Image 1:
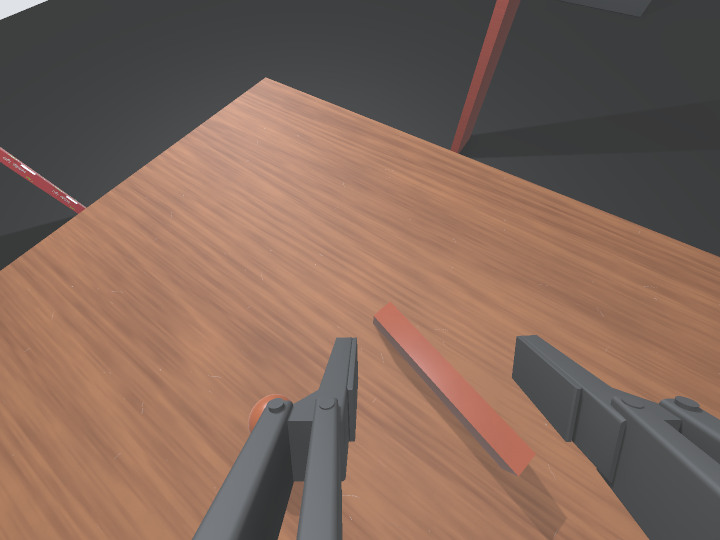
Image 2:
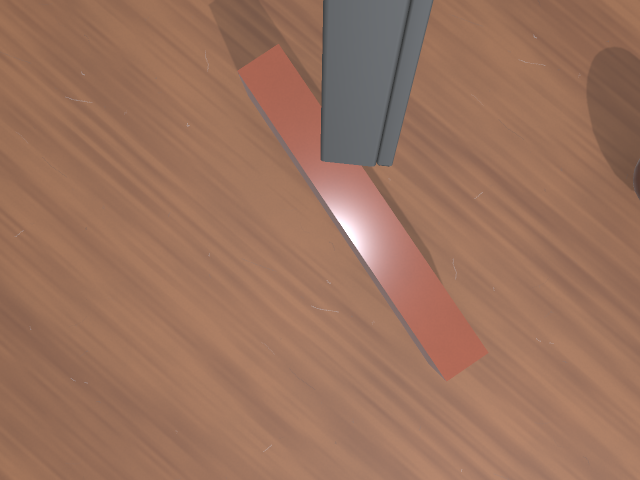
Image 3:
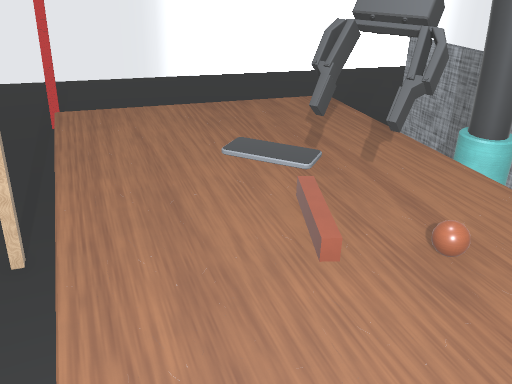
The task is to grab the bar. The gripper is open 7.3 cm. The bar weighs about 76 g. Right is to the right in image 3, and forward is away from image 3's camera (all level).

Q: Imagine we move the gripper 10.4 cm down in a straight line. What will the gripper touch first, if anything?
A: The bar
